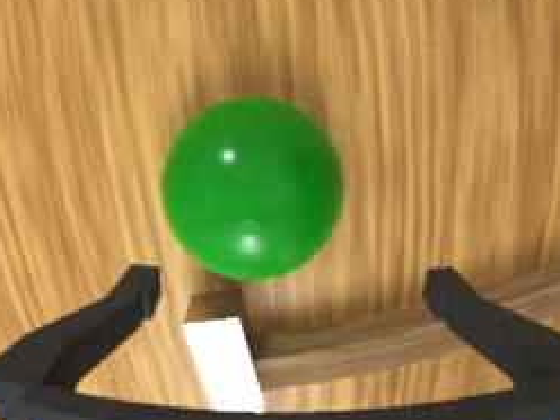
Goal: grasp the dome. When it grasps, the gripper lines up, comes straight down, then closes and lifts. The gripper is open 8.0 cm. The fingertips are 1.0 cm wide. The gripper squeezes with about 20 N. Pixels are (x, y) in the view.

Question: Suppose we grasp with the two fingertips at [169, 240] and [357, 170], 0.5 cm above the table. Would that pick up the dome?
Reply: Yes
